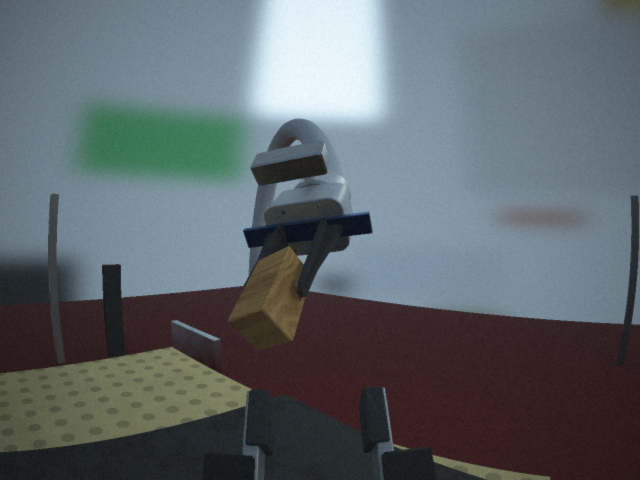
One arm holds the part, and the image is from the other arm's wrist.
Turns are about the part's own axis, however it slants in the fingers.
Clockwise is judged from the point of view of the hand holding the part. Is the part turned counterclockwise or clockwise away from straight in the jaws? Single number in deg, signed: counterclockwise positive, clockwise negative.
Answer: -19
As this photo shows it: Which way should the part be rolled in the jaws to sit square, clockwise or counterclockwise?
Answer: Clockwise
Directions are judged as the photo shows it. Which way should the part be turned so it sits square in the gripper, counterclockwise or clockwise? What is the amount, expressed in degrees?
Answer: Clockwise, 19°
